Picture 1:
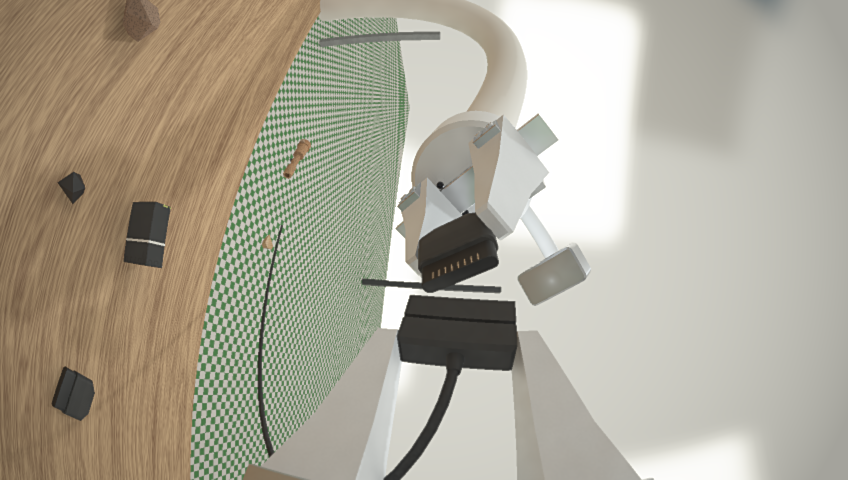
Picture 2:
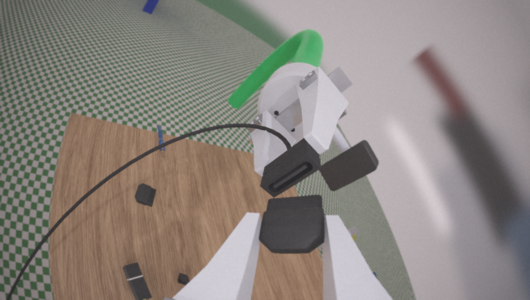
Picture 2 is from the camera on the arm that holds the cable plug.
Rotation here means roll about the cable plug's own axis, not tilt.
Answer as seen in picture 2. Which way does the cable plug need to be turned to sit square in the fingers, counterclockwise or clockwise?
Clockwise
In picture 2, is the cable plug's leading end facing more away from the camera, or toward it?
Away
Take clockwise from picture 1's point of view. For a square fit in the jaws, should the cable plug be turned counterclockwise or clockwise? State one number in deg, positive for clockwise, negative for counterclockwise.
-15
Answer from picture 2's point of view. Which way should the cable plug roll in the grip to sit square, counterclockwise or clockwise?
Clockwise
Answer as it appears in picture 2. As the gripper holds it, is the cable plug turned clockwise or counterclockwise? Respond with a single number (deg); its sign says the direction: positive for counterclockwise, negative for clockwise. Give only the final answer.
15
